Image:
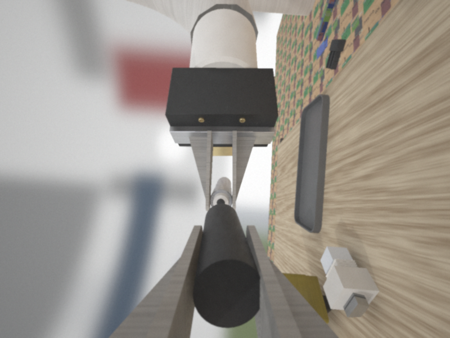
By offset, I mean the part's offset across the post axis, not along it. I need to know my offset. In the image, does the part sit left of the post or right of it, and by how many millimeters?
Right of it, 2.7 mm
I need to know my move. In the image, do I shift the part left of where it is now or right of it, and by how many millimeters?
Left of it, 2.7 mm
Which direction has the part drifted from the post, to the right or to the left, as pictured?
It has drifted to the right.
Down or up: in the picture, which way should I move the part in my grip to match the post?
down
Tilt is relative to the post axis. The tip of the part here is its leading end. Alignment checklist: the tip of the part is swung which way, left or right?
left
